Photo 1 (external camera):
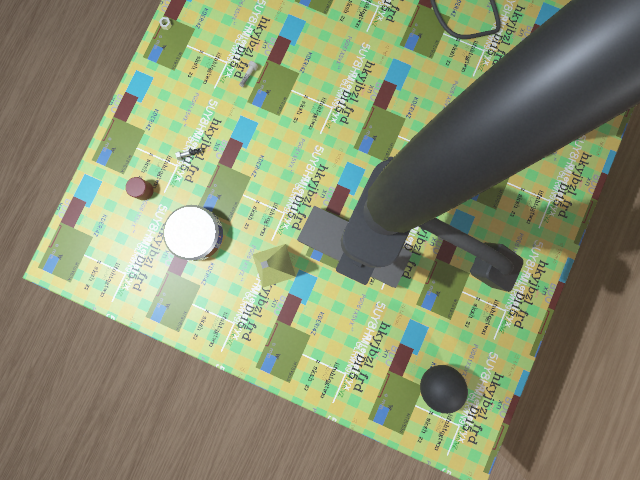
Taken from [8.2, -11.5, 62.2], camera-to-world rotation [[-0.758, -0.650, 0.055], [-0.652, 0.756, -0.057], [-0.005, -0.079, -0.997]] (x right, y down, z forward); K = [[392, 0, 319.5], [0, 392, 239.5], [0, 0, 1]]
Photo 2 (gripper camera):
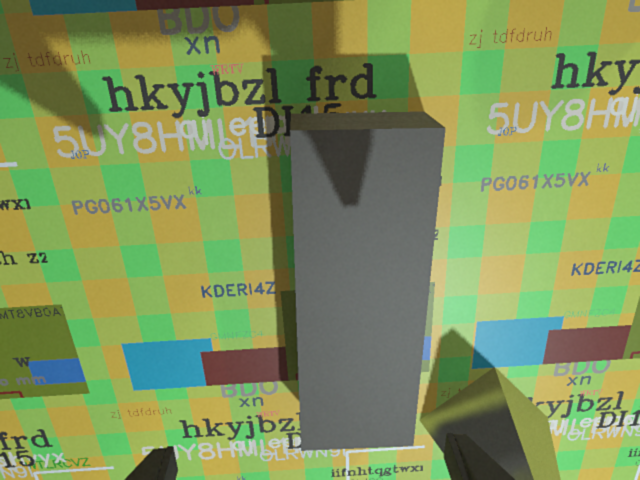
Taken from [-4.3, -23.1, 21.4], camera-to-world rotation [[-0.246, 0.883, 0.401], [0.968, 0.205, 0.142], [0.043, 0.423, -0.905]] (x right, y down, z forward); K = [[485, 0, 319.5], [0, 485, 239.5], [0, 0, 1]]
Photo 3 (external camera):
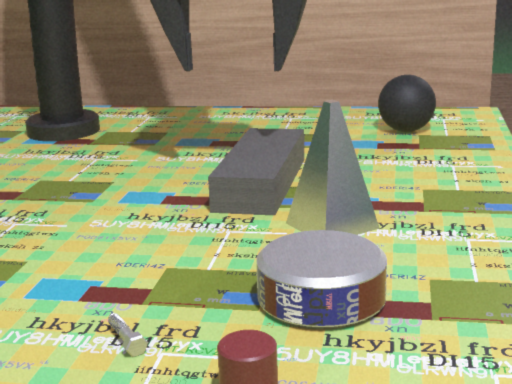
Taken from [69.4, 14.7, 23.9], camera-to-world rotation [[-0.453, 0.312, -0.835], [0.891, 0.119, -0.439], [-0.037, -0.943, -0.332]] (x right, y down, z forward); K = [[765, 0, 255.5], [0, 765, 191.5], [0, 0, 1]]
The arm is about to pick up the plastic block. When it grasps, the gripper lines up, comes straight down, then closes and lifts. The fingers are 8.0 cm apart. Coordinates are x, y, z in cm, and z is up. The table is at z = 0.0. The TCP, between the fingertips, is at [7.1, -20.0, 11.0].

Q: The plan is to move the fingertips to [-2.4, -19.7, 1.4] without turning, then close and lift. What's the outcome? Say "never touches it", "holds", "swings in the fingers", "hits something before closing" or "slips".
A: never touches it
